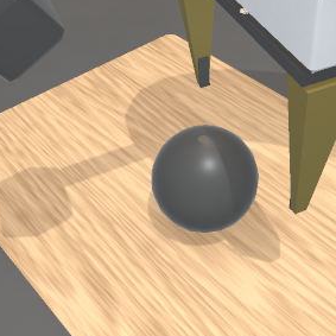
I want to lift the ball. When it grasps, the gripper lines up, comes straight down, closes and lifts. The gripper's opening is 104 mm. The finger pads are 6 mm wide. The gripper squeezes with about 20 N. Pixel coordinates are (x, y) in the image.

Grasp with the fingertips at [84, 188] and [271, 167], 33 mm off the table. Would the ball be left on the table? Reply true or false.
false
